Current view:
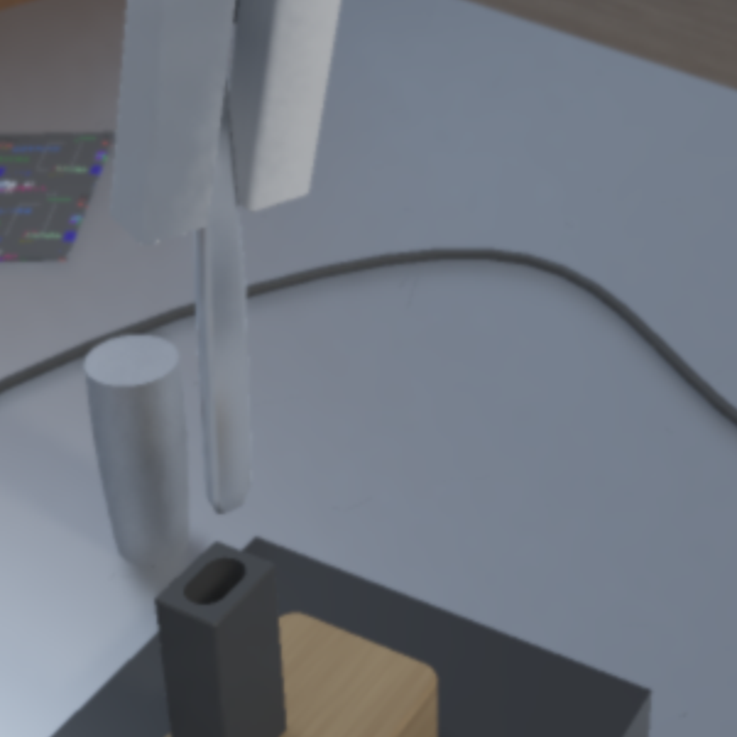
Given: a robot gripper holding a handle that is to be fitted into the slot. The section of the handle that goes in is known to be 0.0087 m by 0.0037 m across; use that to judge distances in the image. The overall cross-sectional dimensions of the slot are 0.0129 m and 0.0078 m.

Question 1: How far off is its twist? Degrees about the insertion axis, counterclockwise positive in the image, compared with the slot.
-19
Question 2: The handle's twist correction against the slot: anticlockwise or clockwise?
The twist correction is anticlockwise.
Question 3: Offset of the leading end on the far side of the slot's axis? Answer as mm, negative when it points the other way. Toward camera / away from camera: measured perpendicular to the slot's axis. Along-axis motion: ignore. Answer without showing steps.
-3.0
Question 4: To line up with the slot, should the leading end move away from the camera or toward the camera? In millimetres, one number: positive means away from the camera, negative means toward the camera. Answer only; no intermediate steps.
3.0
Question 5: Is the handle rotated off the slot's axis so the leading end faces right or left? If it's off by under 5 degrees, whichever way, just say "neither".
neither
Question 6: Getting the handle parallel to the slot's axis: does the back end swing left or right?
left
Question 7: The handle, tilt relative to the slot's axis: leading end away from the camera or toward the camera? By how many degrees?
toward, 2 degrees
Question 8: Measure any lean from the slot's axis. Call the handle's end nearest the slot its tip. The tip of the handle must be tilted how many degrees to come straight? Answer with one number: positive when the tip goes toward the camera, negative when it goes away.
-2°
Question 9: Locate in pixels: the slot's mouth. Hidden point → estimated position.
[215, 580]
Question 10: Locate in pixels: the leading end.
[229, 507]
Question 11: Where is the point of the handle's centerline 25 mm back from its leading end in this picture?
[223, 376]
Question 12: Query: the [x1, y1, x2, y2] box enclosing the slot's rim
[183, 557, 246, 604]
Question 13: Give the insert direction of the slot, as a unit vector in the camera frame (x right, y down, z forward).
[0.04, 0.88, 0.47]
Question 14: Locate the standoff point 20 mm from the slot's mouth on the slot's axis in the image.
[206, 487]
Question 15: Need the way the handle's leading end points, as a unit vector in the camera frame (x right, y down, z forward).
[0.01, 0.90, 0.43]
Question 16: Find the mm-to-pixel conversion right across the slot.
5.8
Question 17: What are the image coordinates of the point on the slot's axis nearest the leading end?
[207, 498]
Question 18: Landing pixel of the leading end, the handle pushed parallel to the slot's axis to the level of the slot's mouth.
[236, 590]
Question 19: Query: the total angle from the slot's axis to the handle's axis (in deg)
3 degrees
